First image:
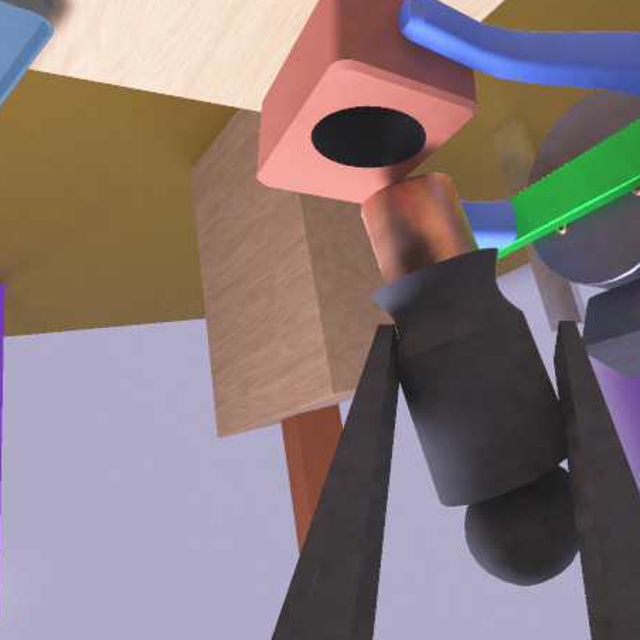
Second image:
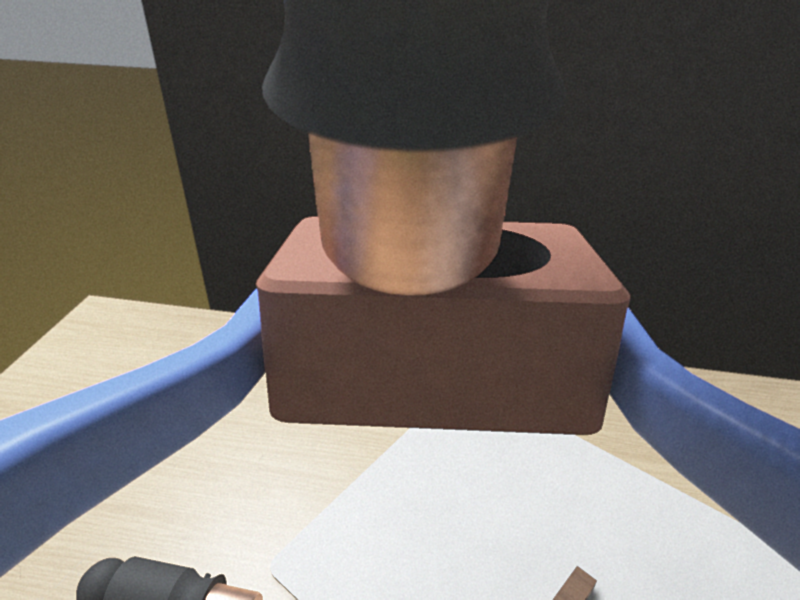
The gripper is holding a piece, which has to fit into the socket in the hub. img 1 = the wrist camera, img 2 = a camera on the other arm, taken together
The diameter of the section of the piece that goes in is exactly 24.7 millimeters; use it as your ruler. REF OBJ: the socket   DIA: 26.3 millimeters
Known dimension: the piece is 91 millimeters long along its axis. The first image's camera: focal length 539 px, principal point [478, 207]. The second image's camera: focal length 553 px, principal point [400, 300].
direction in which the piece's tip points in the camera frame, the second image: [-0.01, 0.73, 0.68]
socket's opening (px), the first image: [369, 139]
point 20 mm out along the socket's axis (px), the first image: [372, 218]
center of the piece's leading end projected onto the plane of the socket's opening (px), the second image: [408, 280]
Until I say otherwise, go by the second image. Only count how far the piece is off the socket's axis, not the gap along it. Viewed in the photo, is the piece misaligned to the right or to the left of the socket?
Left
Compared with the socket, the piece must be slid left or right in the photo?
Right
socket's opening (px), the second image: [470, 248]
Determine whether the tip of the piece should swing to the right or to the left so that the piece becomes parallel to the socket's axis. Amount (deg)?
right, 1.0°
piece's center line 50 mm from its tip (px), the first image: [476, 384]
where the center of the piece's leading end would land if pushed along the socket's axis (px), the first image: [404, 172]
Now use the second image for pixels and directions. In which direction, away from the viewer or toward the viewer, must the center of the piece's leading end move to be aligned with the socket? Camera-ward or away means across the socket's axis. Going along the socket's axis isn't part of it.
away
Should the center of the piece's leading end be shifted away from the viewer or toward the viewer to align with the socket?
away
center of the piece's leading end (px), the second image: [410, 238]
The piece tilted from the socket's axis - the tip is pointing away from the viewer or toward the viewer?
away
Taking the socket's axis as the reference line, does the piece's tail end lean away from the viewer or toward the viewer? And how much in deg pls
toward, 18.4°
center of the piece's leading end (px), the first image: [405, 193]
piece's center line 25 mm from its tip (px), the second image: [414, 53]
